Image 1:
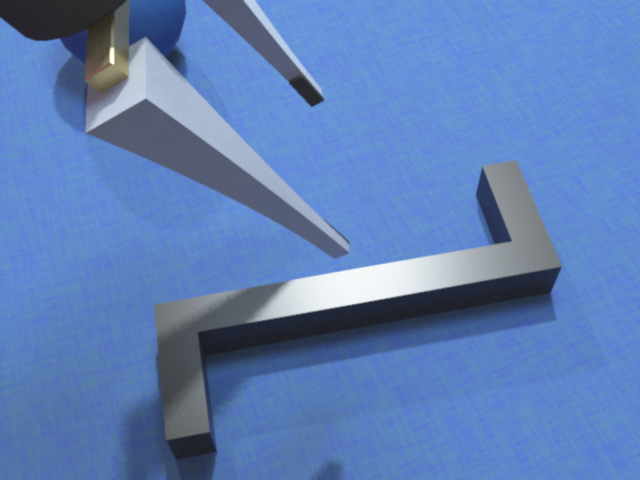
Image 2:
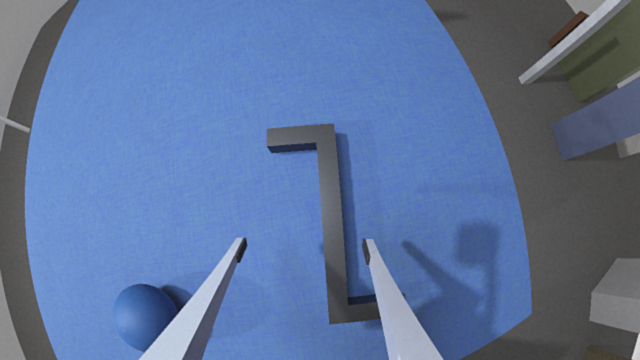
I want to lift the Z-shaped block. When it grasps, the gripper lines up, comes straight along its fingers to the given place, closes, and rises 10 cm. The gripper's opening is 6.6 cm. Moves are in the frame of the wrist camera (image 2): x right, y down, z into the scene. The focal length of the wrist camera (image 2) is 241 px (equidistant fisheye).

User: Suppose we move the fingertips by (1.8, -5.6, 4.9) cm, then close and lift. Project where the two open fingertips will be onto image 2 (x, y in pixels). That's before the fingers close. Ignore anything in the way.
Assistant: (288, 152) and (375, 153)

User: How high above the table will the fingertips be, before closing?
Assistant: 3.6 cm

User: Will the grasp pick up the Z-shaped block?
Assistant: No.
